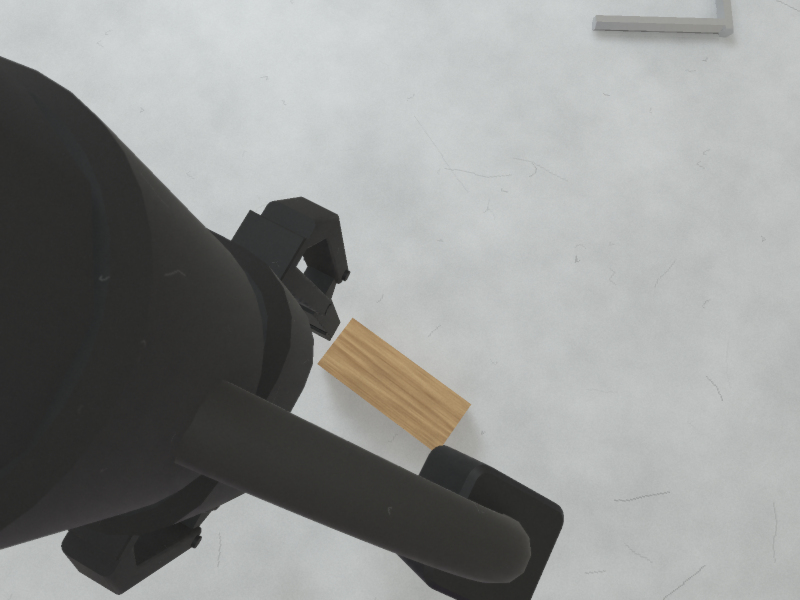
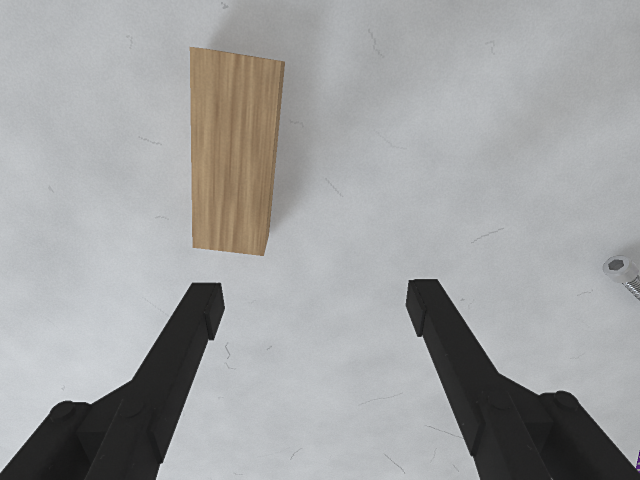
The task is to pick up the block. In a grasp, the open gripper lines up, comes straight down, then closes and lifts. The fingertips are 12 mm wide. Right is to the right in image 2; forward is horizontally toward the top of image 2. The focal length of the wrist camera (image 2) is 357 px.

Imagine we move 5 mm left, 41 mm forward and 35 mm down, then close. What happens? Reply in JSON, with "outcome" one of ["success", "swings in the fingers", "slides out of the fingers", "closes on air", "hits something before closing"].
{"outcome": "hits something before closing"}
